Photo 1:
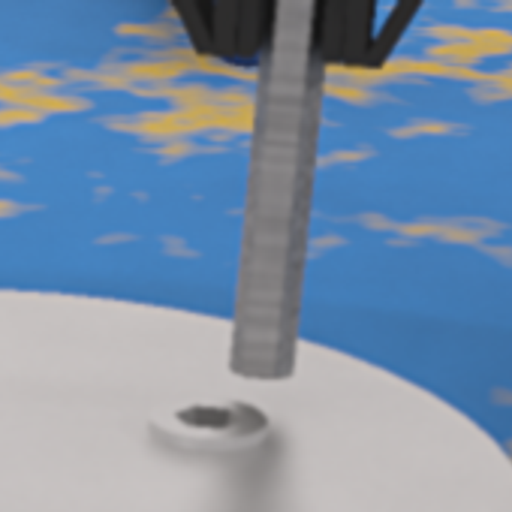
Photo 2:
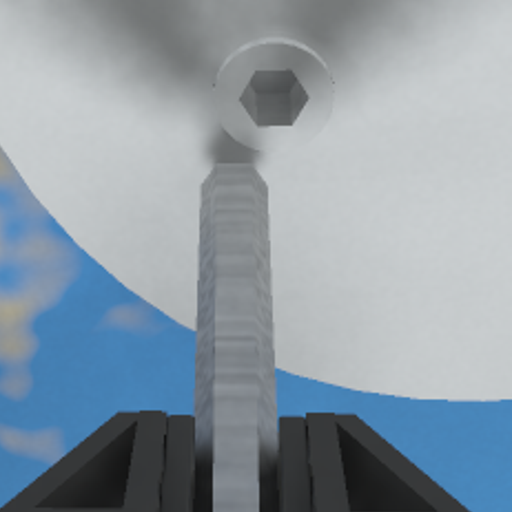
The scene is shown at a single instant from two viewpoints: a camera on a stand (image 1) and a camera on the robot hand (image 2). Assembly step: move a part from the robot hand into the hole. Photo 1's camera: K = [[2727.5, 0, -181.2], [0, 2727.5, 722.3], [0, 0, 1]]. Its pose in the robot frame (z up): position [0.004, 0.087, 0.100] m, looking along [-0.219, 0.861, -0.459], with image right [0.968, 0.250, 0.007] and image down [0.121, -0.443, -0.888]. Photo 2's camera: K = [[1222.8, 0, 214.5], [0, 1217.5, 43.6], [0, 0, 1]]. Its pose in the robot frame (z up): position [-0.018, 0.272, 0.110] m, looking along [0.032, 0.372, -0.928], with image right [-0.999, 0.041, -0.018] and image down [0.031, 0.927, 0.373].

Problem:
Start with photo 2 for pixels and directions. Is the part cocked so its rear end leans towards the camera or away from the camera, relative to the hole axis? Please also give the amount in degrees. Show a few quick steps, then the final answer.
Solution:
If it were straight, the part would be seen about 28° from end-on
It's seen about 40° from end-on
Its rear end leans 40 - 28 = 12° away from the camera, so its leading end points towards the camera
Answer: away, 12°
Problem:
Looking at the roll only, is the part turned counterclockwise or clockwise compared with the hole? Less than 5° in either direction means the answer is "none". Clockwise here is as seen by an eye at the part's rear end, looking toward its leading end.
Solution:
none
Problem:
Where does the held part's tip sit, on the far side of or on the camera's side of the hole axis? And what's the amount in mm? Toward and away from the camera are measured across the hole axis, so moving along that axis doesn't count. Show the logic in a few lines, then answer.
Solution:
Photo 2: leading end at (234, 182), hole at (274, 98)
Photo 1: leading end at (260, 375), hole at (208, 417)
Let g be the gap along the axis, d the offset away from photo 2's camera, and s the offset to the right in photo 2
s ≈ -3.7 mm
In photo 2 it looks 7.2 mm out along the axis: 0.41 g + 0.91 d + 0.04 s = 7.2
In photo 1 it looks 4.1 mm out along the axis: 0.94 g + 0.35 d + 0.04 s = 4.1
Solving: g = 1.8 mm, d = 7.3 mm
Answer: far side, 7.3 mm
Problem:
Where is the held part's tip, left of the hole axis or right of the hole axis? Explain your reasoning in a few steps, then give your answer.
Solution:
Leading end at (234, 182), hole at (274, 98)
Gap along the axis ≈ 1.8 mm
Pushed straight in, it lands at (234, 173)
Its miss has a component of 41.7 px left
Scale that way ≈ 11.35 px/mm
Offset = 41.7 / 11.35 = 3.7 mm
Answer: left
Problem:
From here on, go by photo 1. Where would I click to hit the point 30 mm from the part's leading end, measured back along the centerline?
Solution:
(295, 34)
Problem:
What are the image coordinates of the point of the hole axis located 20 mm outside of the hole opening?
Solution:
(225, 197)
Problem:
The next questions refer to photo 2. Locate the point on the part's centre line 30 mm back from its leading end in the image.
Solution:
(235, 467)
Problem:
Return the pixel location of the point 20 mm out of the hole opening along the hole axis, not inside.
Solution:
(281, 213)
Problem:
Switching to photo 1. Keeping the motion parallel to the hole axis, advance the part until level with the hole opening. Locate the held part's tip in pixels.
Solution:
(259, 393)
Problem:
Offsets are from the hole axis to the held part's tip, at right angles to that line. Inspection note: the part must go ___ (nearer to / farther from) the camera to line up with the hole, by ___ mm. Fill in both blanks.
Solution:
Nearer to, 6.9 mm
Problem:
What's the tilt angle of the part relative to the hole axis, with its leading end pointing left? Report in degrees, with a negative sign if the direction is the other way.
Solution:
1
